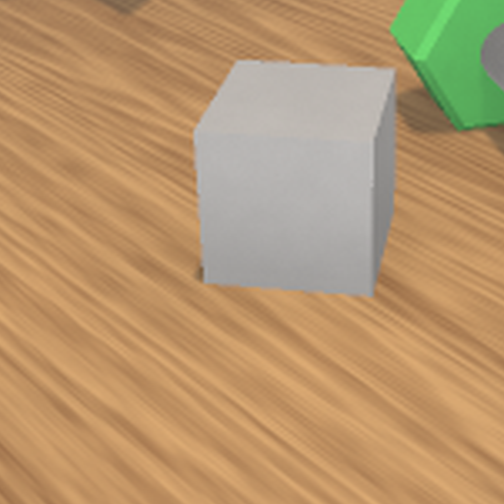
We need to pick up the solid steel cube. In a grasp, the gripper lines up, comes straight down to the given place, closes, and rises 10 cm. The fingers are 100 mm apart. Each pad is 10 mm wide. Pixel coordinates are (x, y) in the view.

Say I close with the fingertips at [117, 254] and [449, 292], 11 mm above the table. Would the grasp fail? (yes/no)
yes
